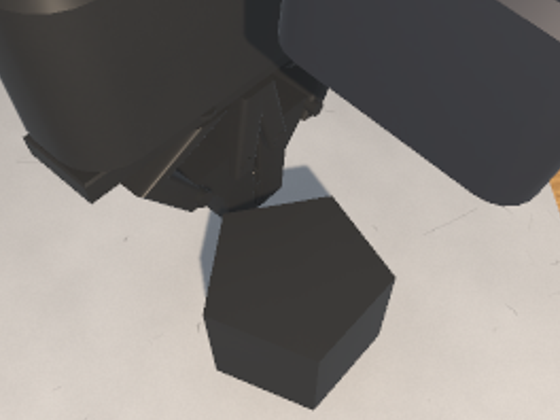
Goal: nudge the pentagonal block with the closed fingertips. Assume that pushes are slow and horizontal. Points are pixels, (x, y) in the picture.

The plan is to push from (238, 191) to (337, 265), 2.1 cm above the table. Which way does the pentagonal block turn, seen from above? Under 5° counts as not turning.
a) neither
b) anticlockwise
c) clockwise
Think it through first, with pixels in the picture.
In the picture, it goes mostly right.
The center of mass is at (294, 300). Projected to the push's height, it's at (294, 294).
The push's line passes above the center of mass.
Pushing right, above the center of mass, turns it clockwise.
Answer: c
